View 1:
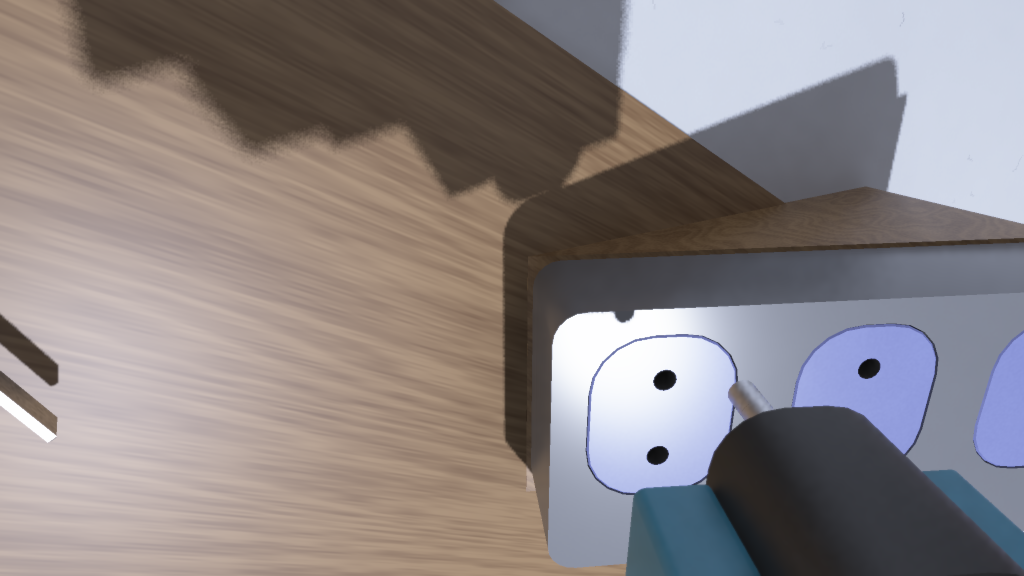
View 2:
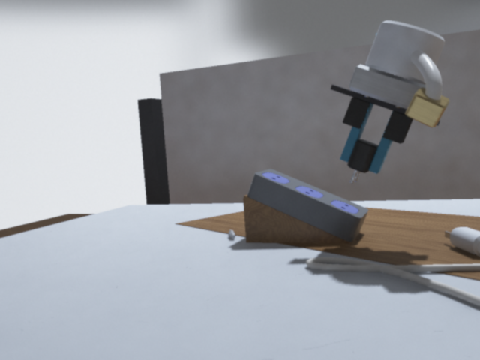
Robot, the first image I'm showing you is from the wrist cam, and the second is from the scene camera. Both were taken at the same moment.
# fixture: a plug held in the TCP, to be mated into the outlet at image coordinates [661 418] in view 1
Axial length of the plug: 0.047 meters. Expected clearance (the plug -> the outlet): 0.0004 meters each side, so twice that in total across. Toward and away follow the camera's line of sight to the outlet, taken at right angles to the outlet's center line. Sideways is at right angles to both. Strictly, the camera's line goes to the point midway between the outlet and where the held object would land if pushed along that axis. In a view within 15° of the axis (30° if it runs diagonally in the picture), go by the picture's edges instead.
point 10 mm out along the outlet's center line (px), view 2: (348, 199)

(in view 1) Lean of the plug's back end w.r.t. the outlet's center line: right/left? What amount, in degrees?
0 degrees
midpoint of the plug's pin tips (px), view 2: (353, 182)
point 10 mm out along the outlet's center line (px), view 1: (676, 446)
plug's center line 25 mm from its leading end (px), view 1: (810, 558)

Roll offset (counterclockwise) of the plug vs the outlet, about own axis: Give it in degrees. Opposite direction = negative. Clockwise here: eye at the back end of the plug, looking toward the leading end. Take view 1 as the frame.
-1

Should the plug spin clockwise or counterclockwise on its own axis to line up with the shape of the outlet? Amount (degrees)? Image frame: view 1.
counterclockwise, 1 degree

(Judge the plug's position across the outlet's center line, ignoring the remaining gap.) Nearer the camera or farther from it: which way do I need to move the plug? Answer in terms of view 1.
Farther from it.
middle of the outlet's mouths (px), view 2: (344, 206)

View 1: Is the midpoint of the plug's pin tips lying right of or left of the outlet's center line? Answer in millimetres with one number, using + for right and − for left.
8.8
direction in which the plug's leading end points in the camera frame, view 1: [-0.10, -0.38, 0.92]
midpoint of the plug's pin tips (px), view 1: (731, 442)
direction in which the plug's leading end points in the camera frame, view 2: [-0.31, 0.92, 0.23]
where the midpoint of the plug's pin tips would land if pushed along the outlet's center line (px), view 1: (666, 345)
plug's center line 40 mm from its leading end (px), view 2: (366, 148)
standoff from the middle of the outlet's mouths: 33.6 mm
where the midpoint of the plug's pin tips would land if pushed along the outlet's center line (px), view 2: (342, 209)
